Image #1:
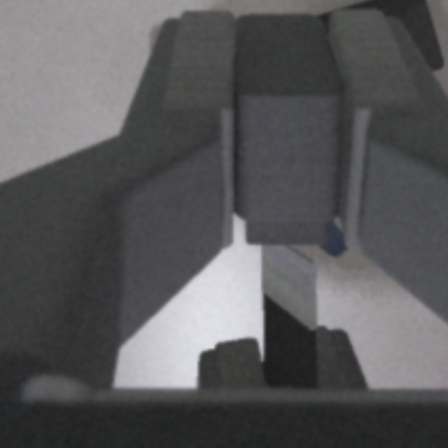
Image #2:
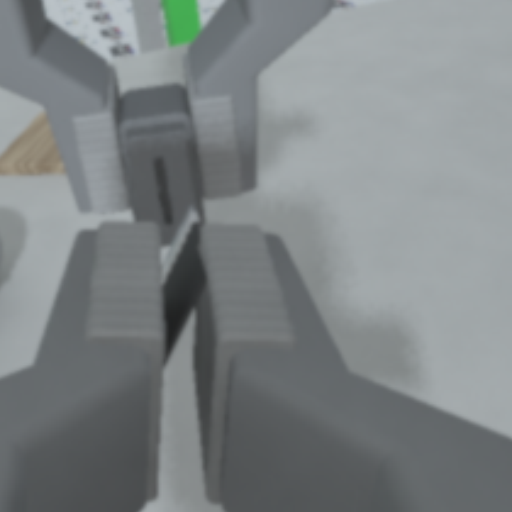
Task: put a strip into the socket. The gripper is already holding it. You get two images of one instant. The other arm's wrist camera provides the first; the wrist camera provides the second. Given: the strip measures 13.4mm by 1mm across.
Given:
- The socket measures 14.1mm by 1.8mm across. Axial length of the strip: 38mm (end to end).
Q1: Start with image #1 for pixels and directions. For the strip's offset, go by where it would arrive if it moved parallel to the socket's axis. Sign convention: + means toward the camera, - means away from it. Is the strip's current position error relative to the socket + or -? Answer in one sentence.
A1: The error is -.
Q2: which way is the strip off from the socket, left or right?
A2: right
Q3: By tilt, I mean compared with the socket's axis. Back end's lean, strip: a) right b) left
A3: a
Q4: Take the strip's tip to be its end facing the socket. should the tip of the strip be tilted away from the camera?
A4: no
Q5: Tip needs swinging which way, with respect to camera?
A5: Toward the camera.
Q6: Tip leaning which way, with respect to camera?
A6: Away from the camera.
